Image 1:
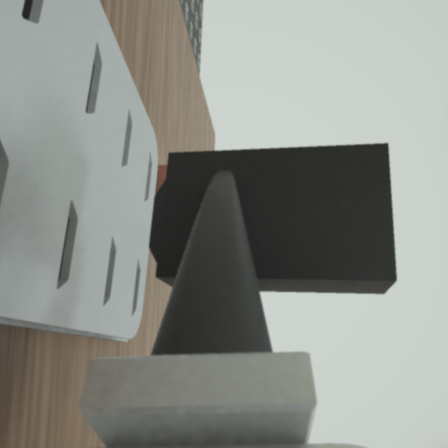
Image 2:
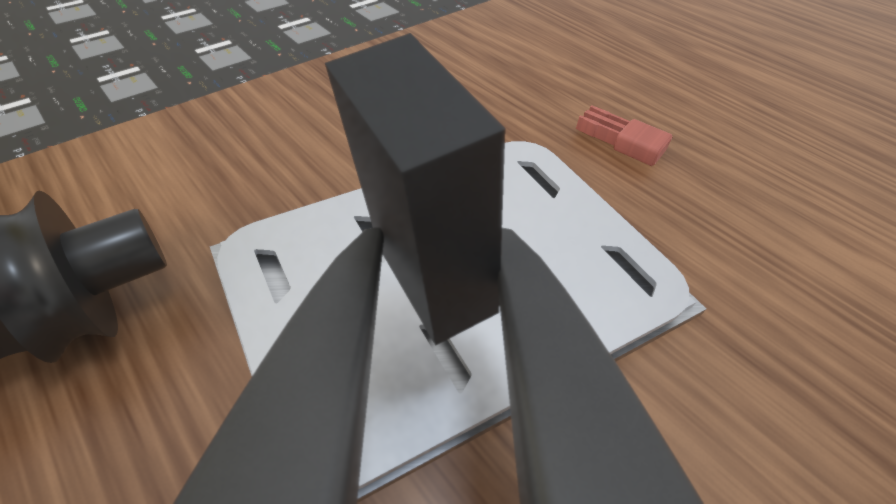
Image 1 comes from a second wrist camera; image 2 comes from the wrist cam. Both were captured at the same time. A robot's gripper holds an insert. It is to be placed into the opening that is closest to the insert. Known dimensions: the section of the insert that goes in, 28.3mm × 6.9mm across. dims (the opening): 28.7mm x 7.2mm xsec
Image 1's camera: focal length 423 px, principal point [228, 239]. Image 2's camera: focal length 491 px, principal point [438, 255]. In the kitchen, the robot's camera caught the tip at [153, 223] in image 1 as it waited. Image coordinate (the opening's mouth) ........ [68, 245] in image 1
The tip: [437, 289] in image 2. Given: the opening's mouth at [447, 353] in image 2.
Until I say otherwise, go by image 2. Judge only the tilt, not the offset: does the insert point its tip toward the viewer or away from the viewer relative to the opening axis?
away

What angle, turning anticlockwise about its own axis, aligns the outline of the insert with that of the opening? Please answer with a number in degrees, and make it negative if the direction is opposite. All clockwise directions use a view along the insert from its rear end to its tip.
1

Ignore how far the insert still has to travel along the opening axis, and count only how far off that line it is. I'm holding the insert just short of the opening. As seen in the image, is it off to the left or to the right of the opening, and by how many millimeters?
To the left, 4.8 mm

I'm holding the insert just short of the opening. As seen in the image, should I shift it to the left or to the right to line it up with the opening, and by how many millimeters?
To the right, 4.8 mm

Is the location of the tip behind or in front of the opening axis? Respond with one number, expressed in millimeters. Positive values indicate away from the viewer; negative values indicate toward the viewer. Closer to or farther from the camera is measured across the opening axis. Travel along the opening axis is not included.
6.7

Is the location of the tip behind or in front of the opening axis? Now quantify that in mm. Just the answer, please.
6.7 mm behind
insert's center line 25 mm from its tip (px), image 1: [231, 222]
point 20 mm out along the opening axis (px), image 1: [131, 248]
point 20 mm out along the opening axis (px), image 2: [450, 321]
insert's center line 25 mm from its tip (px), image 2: [429, 238]
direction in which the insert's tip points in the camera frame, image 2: [0.08, 0.60, 0.80]
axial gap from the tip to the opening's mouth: 26.4 mm
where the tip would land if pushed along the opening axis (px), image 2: [434, 335]
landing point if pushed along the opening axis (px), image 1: [72, 220]

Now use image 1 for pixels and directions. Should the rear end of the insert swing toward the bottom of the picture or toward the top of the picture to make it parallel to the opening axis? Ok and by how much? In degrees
2 degrees down

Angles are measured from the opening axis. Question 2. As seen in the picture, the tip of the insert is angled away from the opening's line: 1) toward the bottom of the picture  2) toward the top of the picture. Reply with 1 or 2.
1
